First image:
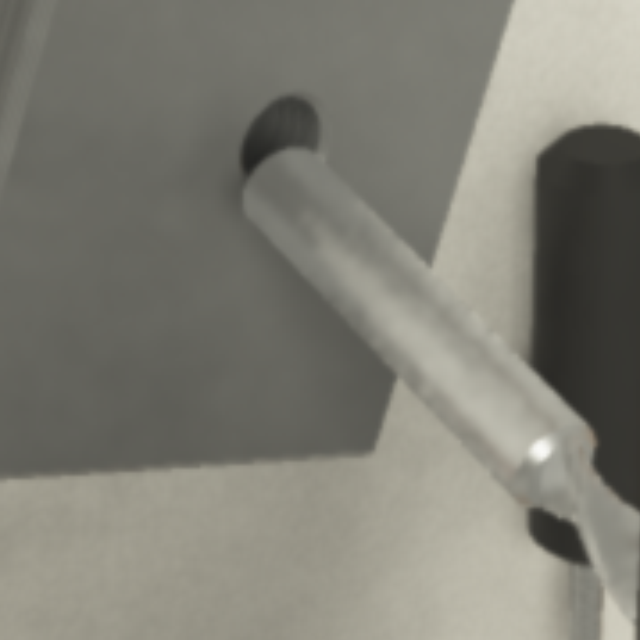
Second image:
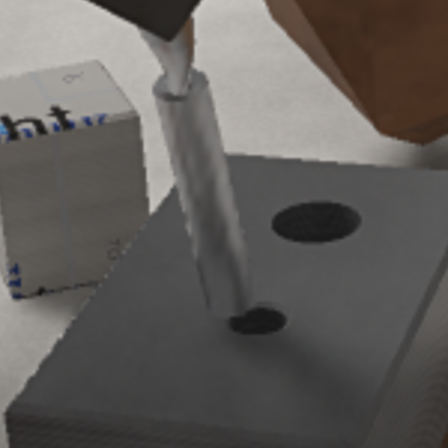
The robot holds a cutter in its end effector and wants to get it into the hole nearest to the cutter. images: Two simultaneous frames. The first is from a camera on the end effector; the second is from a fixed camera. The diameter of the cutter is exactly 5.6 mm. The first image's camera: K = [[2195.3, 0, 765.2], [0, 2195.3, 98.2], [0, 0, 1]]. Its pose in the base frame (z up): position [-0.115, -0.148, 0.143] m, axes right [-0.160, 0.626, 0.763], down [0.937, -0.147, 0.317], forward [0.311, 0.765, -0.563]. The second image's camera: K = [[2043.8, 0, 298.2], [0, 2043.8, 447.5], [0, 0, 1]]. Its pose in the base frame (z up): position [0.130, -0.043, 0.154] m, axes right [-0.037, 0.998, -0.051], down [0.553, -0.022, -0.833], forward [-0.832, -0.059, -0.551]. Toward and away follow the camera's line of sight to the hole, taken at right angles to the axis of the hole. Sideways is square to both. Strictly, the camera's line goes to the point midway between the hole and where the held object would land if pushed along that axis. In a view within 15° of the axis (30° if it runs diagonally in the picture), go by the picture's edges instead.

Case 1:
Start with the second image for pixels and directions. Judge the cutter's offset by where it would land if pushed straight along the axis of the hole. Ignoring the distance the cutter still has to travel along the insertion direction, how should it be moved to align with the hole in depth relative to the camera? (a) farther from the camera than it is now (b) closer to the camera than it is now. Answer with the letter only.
a

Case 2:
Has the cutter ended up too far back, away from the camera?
No

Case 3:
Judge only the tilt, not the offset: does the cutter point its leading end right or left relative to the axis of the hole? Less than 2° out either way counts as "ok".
right

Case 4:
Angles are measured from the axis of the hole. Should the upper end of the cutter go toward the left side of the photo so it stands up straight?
No

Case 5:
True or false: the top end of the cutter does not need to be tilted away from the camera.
False

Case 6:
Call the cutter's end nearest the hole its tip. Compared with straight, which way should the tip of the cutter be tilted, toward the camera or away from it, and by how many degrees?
Toward the camera, 11.4°

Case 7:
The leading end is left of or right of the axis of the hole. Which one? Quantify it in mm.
left, 2.6 mm

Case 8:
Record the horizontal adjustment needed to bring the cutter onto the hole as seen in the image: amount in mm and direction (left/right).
2.6 mm right

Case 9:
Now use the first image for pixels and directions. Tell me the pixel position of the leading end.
(277, 180)

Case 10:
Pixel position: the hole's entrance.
(286, 146)

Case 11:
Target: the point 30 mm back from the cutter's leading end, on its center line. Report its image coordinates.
(564, 476)

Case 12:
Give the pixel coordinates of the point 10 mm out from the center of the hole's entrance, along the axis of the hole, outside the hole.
(391, 200)

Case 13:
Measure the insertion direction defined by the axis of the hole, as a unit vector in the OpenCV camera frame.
[-0.76, -0.32, 0.56]

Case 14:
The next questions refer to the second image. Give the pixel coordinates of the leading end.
(233, 303)

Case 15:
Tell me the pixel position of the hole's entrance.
(258, 317)

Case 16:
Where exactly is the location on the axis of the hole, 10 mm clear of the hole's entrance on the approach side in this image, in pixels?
(252, 236)

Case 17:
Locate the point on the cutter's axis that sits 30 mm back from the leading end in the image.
(177, 76)

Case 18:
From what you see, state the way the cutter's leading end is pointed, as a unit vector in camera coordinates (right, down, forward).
[0.16, 0.69, 0.70]

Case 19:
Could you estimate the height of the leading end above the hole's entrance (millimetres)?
2.4 mm

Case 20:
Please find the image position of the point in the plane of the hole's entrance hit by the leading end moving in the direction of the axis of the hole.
(234, 323)

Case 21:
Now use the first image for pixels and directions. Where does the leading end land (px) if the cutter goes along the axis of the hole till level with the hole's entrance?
(253, 167)
